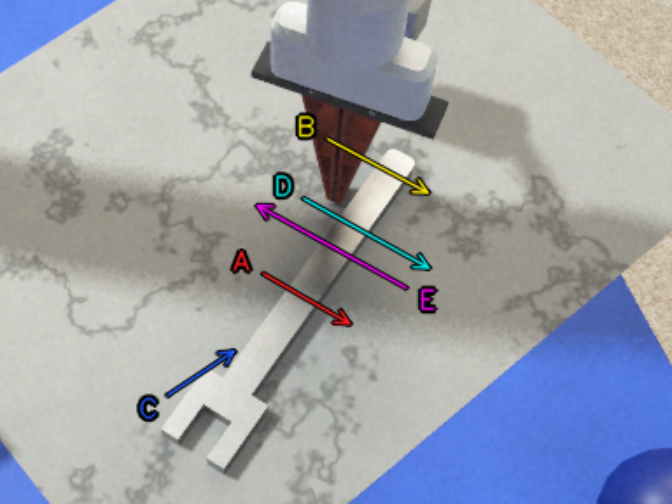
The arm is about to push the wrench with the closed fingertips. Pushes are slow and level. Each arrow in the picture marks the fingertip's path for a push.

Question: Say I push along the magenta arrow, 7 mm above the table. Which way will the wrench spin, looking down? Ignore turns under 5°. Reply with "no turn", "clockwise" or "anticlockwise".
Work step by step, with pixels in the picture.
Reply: The push goes from (406, 287) to (257, 205).
In the picture, it goes mostly left.
The center of mass is at (294, 310).
The push's line passes above the center of mass.
Pushing left, above the center of mass, turns it counterclockwise.
Answer: anticlockwise
